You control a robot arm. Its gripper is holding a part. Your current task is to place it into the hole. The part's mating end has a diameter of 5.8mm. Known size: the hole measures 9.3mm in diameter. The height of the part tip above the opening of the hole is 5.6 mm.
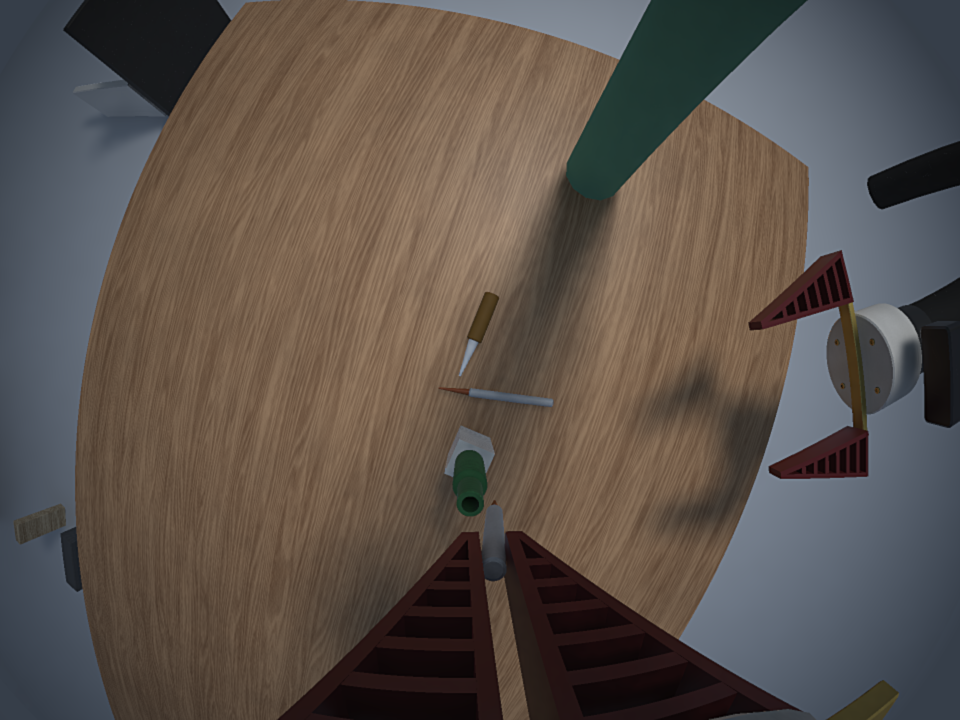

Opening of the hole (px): (470, 504)
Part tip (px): (494, 500)
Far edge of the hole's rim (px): (471, 512)
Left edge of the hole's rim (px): (461, 505)
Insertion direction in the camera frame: [-0.01, -0.01, 1.00]
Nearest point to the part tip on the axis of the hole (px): (470, 508)
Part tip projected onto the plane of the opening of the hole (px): (493, 497)
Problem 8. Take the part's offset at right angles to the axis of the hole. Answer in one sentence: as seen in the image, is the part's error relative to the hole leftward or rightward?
Its error is rightward.
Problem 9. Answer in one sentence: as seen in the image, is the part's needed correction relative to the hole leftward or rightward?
Its needed correction is leftward.
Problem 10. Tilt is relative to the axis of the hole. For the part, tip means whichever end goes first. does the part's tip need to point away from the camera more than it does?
no
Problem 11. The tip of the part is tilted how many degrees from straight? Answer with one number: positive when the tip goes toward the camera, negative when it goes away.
-9°
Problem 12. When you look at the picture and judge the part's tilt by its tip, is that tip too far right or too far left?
The tip is too far right.
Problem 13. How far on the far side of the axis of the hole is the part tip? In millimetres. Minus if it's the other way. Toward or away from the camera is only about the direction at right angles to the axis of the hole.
-2.6
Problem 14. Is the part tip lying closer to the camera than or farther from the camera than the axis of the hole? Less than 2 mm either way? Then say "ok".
Closer
